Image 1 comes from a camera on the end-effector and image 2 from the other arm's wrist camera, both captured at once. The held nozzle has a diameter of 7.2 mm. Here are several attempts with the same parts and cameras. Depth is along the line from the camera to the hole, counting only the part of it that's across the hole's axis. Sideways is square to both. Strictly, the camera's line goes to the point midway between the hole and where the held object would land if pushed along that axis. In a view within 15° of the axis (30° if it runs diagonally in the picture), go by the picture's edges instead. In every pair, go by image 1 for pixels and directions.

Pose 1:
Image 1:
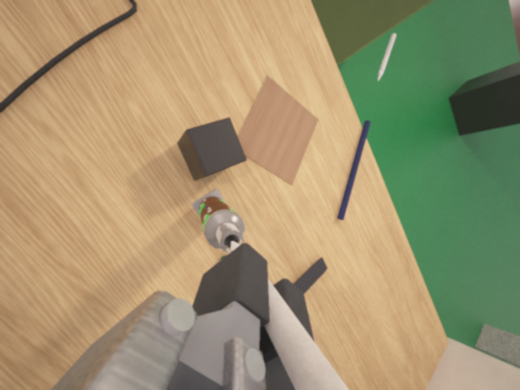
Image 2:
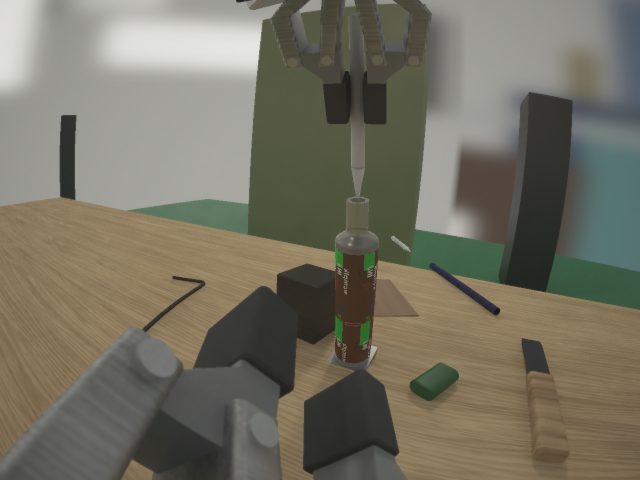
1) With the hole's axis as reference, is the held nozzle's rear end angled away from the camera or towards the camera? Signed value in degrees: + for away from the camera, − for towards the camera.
0

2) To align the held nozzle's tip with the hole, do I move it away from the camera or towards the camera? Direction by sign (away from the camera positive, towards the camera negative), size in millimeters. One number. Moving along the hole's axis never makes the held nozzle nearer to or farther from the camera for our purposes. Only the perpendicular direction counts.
0.0
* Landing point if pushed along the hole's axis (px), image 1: x=232, y=241
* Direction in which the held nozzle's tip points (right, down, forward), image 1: [-0.31, -0.11, 0.94]

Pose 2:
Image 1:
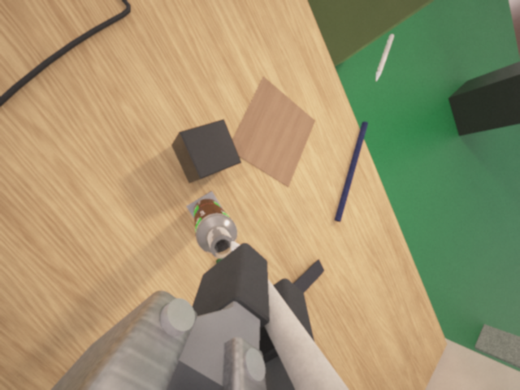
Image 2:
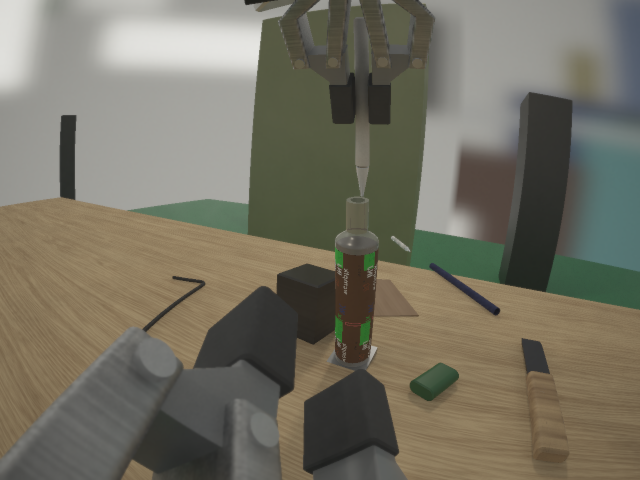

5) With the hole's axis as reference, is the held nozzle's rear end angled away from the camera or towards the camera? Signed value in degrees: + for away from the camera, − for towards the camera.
0
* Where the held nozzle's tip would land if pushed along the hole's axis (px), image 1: x=232, y=242
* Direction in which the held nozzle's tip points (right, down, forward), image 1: [-0.31, -0.11, 0.94]

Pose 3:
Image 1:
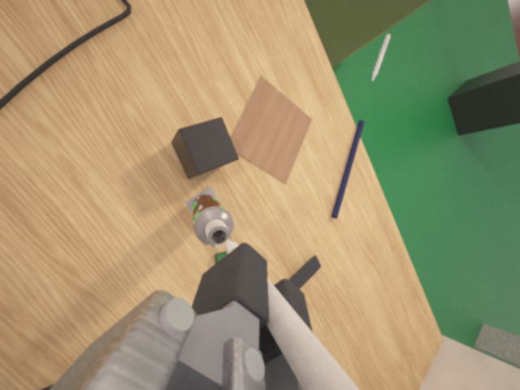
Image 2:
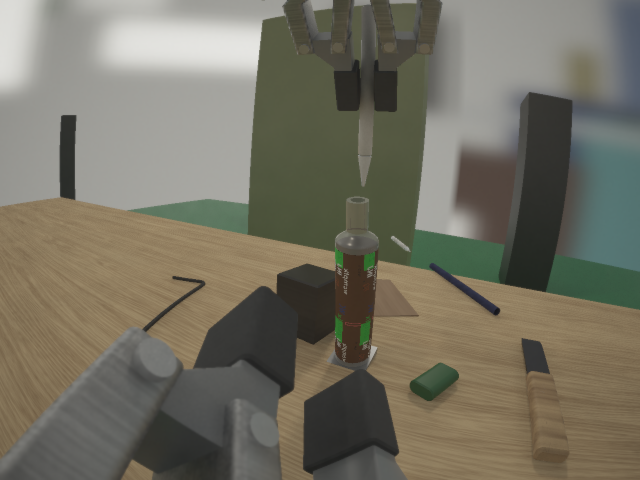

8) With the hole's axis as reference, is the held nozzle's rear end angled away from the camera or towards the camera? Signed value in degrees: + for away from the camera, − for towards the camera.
+2

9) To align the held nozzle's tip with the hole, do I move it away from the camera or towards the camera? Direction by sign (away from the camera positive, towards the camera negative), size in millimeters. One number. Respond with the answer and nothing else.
-1.8
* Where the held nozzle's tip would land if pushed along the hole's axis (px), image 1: x=225, y=237
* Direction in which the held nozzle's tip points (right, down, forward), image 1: [-0.35, -0.12, 0.93]

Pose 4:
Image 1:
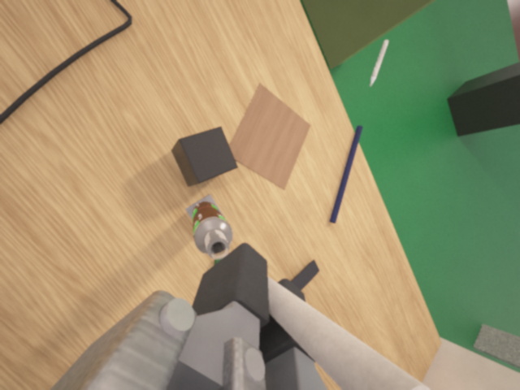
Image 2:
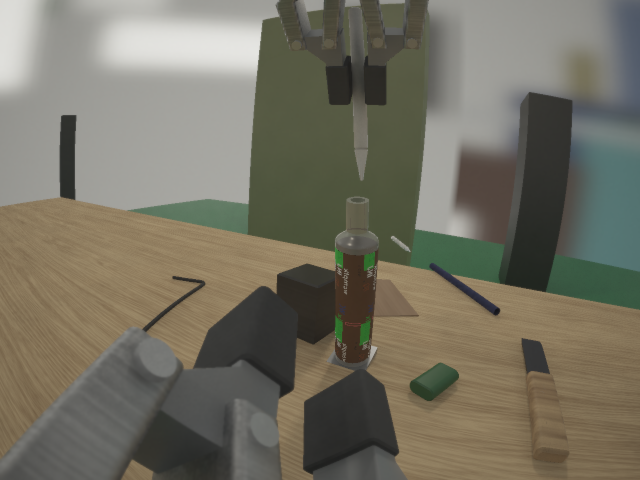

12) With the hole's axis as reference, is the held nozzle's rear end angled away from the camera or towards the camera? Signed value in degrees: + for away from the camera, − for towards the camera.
-6

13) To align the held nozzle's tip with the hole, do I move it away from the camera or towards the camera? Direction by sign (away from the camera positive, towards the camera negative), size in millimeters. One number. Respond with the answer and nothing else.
-1.2
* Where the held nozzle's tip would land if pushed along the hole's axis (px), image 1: x=222, y=249
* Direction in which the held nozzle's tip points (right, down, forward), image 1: [-0.39, 0.04, 0.92]

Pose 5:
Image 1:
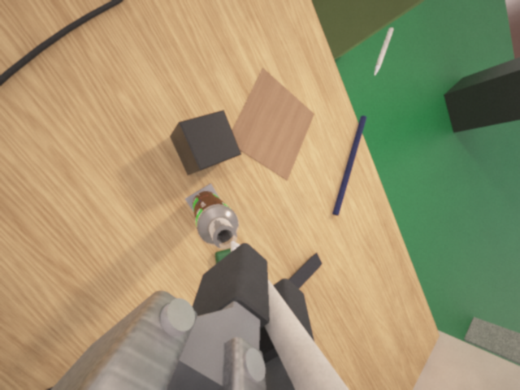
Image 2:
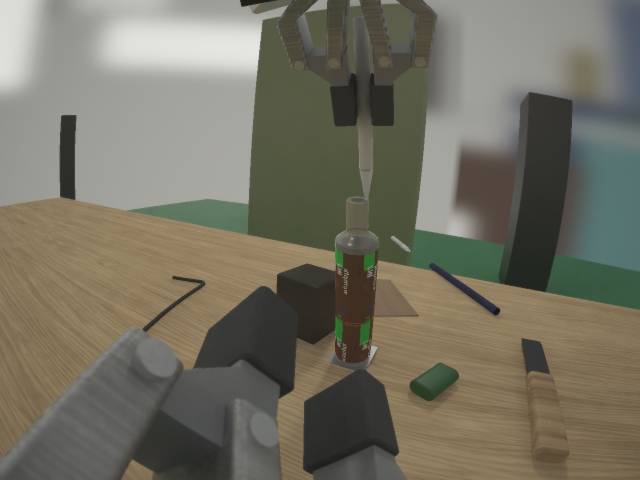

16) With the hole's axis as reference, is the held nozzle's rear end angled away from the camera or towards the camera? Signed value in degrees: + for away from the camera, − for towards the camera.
-2

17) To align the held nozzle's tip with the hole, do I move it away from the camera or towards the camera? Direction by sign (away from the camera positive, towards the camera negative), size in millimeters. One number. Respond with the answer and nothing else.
-4.4
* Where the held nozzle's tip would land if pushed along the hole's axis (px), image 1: x=232, y=242
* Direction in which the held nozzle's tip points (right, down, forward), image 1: [-0.31, -0.11, 0.94]

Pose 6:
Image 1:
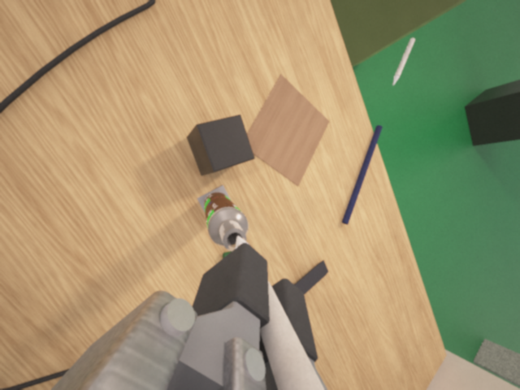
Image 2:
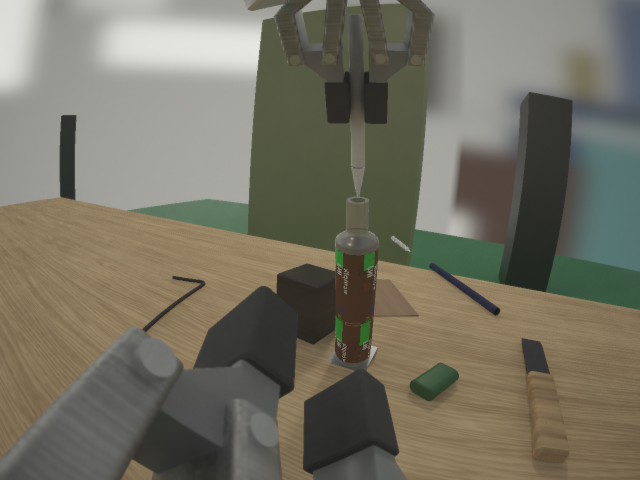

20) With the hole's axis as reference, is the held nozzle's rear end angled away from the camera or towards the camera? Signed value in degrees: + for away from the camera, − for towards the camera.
+1

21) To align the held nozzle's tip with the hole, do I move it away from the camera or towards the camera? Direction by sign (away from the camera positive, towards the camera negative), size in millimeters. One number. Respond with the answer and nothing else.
+0.7
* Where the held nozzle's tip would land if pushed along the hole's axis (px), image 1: x=237, y=236
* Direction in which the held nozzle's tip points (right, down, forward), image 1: [-0.25, -0.17, 0.95]
